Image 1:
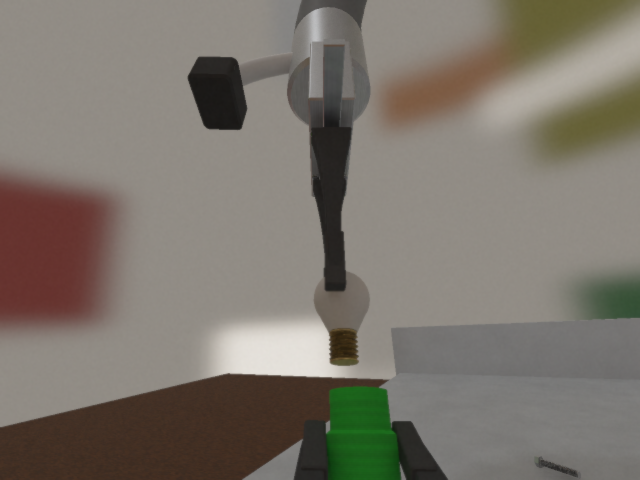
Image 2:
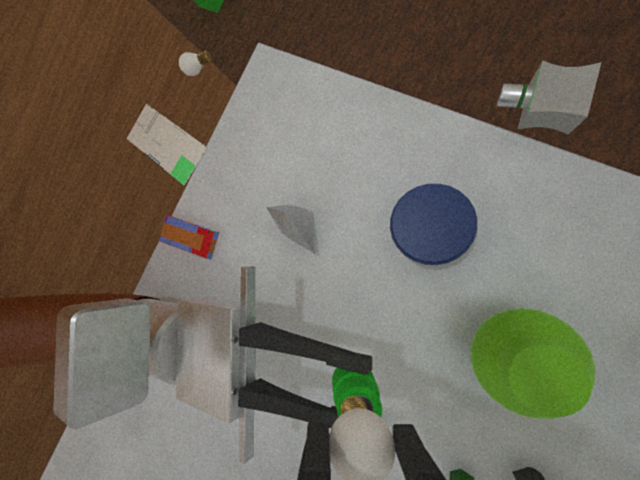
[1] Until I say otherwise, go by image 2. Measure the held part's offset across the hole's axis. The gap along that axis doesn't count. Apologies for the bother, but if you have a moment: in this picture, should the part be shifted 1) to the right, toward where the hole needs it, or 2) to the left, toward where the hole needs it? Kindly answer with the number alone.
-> 1
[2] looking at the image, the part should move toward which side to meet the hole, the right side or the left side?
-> the right side
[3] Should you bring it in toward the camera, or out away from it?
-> Out away from it
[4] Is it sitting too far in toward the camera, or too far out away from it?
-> Too far in toward the camera
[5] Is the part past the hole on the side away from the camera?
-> No
